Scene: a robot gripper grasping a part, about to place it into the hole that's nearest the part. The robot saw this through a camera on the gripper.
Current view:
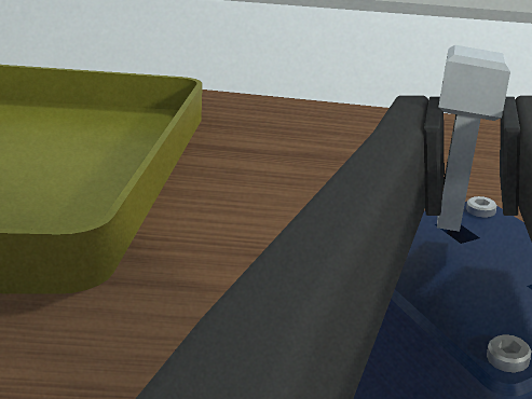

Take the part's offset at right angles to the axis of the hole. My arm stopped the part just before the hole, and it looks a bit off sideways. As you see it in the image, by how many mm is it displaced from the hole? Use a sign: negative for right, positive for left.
+1.8 mm
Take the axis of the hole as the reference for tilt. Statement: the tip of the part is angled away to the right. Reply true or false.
false
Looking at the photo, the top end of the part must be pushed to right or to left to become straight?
left
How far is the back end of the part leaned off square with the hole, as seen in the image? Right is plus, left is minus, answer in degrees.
3°
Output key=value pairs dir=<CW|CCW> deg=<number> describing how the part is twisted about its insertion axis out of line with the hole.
dir=CW deg=39
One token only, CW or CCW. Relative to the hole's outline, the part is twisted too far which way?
CW
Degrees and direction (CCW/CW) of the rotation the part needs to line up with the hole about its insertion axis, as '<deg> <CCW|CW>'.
39 CCW
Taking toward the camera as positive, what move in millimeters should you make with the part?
-5.2 mm
